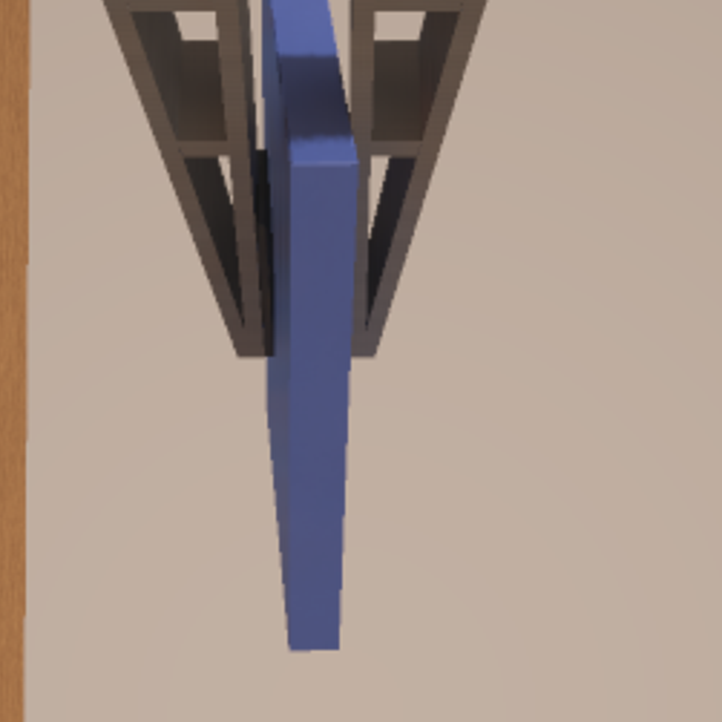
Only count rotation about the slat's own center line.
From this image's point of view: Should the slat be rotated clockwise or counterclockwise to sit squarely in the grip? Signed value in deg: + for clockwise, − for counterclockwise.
5
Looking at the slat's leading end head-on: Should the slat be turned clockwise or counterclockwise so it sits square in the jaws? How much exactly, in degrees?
5° counterclockwise
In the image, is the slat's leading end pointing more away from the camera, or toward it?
Away
